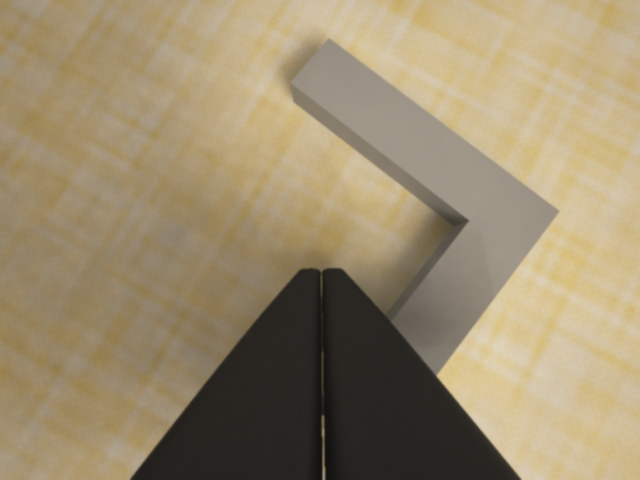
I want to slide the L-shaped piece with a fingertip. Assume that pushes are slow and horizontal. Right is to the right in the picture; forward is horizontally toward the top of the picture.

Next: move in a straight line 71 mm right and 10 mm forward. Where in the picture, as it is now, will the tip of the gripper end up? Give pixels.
(583, 243)

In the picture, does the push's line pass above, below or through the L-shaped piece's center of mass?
Below it

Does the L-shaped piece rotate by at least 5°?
Yes.
